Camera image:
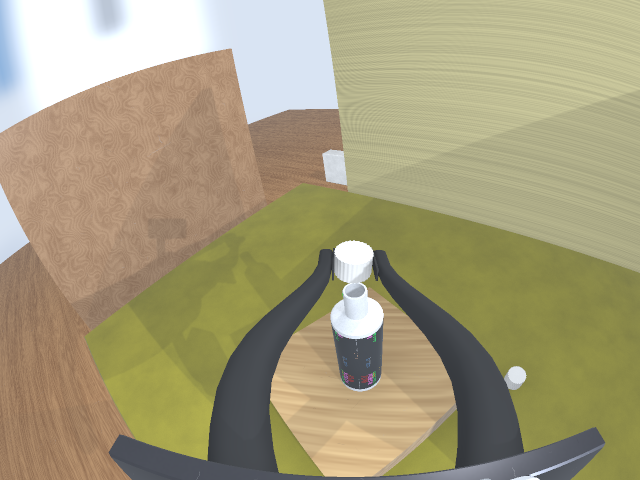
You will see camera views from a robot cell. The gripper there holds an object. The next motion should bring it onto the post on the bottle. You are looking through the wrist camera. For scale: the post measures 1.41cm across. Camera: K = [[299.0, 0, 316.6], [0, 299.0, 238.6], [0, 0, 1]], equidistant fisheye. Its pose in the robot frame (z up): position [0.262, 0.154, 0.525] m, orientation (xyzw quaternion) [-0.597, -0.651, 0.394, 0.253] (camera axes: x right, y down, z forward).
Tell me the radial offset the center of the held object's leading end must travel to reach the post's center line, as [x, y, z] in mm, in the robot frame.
[-4.4, -0.3, 0.0]
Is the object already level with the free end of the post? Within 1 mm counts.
no
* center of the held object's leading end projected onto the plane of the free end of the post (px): (354, 295)
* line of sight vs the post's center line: 45 degrees
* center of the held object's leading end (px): (352, 270)
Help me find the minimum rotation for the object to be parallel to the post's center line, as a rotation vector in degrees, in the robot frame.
[7, 0, 0]
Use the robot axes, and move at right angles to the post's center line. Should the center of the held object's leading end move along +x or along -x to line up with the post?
-x
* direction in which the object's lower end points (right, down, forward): [0.02, 0.82, 0.58]
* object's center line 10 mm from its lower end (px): (353, 255)
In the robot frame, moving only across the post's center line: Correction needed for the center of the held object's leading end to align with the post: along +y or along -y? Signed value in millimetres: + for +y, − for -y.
0
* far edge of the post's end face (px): (354, 281)
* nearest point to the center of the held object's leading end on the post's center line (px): (352, 265)
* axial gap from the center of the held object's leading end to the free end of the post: 19 mm
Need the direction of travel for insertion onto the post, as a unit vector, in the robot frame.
[0.00, 0.00, -1.00]
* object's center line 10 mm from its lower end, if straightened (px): (351, 255)
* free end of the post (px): (354, 290)
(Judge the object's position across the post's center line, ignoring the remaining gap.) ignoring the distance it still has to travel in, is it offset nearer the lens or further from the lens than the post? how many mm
nearer the lens, 4 mm
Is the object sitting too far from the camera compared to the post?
No
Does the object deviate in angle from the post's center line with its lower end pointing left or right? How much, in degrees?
7 degrees left
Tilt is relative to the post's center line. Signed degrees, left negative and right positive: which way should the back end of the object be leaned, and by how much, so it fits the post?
-7°
